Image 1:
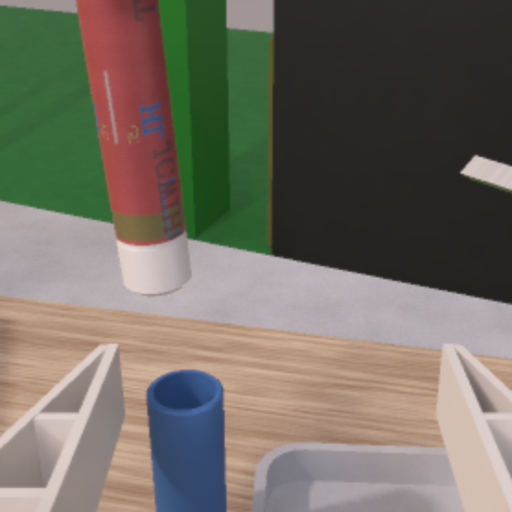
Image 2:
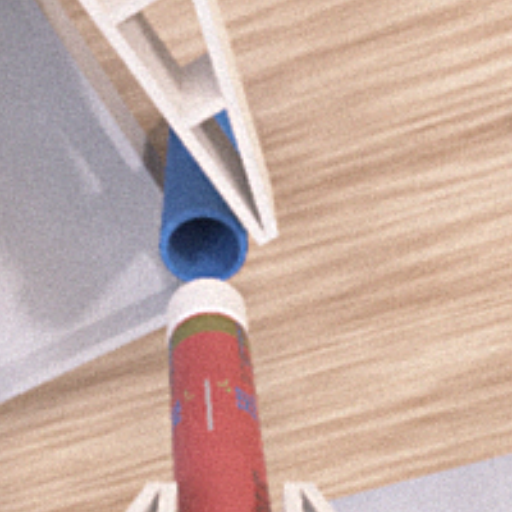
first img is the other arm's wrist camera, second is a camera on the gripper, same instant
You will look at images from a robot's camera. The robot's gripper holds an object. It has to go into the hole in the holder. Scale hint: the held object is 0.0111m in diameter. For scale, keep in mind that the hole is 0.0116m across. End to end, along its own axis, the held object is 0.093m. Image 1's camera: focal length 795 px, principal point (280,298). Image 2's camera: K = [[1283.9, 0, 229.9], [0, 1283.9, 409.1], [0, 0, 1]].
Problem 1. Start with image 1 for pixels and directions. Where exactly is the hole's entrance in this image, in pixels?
(184,390)
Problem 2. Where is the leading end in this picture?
(158,282)
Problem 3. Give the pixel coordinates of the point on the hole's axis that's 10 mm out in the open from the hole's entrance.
(182,343)
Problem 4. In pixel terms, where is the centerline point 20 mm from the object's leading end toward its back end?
(141,166)
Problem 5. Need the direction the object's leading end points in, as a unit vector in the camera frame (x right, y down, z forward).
[0.05, 0.87, 0.49]
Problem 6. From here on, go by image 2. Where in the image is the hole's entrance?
(203,249)
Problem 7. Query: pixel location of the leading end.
(205,309)
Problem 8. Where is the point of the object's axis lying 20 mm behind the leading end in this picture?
(212,390)
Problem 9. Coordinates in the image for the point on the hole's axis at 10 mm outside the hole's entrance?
(202,283)
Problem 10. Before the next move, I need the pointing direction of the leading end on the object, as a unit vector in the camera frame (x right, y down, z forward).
[-0.06, -0.59, 0.81]
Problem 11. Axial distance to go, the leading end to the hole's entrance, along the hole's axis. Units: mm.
24 mm
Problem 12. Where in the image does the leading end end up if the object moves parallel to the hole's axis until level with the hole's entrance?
(208,225)
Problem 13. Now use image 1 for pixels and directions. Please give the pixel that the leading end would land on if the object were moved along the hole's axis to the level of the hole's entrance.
(166,400)
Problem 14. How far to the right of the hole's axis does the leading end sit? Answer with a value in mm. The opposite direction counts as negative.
-3
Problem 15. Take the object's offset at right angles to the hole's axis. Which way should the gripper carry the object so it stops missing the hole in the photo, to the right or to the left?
It should carry it to the right.
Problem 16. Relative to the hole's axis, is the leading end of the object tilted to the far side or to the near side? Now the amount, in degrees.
1° to the near side
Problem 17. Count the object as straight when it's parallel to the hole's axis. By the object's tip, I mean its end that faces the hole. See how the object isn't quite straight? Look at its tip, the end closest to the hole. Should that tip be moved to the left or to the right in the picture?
Left
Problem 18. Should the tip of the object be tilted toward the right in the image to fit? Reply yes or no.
no
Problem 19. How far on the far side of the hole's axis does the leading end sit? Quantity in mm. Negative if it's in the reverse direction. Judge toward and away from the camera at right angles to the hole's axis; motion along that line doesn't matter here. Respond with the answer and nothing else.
-3
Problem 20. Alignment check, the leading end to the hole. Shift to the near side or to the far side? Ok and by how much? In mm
3 mm to the far side
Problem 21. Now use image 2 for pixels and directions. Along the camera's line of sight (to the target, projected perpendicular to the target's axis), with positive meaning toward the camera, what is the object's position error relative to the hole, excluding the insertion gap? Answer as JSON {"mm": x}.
{"mm": 4}
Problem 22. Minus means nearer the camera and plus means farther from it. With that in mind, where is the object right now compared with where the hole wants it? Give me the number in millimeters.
-4 mm
